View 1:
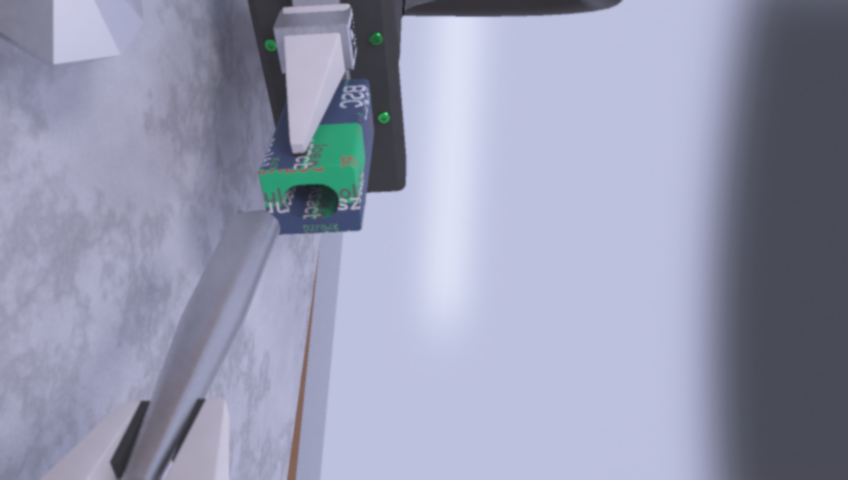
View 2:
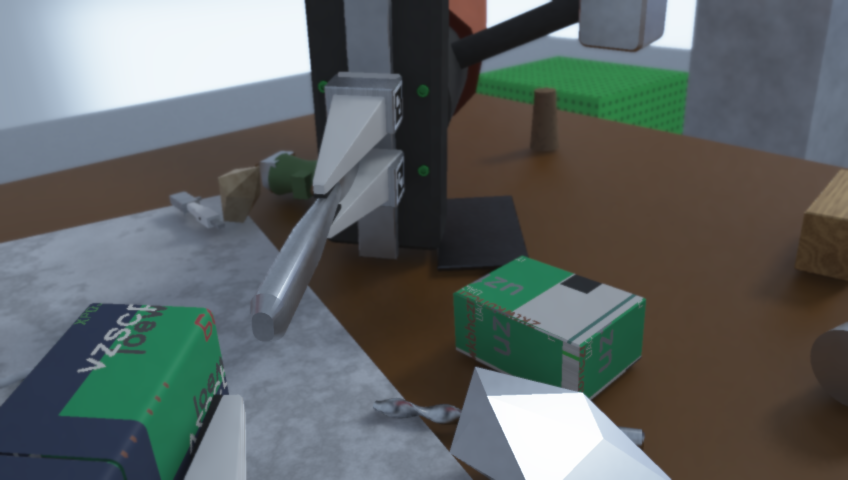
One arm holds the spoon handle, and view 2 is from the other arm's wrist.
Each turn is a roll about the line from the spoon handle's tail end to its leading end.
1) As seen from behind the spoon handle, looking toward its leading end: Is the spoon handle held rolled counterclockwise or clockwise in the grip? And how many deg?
2.8° counterclockwise

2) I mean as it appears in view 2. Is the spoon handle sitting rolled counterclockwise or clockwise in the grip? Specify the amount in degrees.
2.8° clockwise

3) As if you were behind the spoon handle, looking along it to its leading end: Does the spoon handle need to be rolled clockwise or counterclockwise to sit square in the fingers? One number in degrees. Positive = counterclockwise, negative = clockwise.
-2.8

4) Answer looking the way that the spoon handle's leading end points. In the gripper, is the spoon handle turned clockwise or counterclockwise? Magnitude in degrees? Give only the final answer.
2.8° counterclockwise
